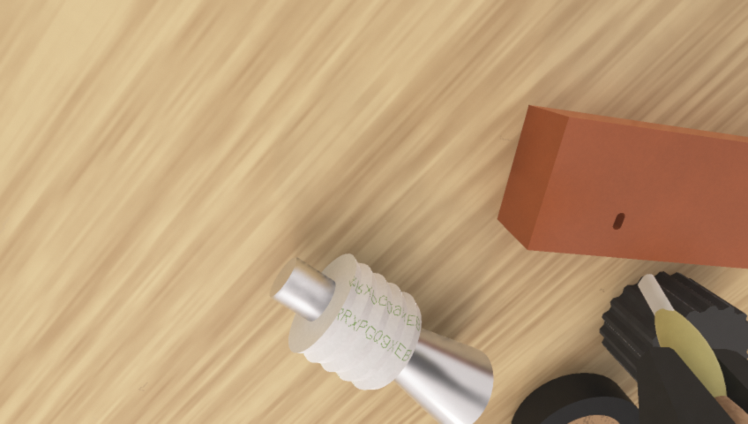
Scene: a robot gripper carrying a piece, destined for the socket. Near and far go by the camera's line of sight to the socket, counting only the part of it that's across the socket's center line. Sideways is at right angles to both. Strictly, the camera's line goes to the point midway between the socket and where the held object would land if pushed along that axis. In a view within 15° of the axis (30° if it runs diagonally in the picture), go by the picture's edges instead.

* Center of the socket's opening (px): (618, 221)
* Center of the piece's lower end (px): (645, 280)
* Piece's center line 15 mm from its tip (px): (688, 355)
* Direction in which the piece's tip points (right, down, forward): [0.03, -0.67, 0.74]
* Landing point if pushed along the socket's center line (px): (586, 237)
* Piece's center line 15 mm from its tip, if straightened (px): (716, 332)
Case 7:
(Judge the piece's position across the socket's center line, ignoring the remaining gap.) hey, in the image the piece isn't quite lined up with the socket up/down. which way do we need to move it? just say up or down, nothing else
up
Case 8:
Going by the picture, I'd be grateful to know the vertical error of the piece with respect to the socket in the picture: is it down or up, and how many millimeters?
Down, 6.8 mm
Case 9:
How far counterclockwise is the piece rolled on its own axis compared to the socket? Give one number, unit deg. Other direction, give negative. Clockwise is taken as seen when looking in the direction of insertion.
9
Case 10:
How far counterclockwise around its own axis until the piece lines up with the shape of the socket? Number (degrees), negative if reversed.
-9
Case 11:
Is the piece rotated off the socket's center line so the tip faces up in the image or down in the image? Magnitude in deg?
Up, 21°
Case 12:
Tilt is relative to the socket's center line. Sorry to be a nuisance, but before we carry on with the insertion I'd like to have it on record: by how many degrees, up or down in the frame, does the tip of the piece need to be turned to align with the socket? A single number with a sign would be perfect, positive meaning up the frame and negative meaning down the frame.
-21°
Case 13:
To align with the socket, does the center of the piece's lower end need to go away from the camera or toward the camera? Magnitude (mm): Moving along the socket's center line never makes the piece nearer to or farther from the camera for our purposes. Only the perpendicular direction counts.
Away, 4.1 mm
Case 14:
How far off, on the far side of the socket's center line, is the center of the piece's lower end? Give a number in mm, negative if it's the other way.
-4.1
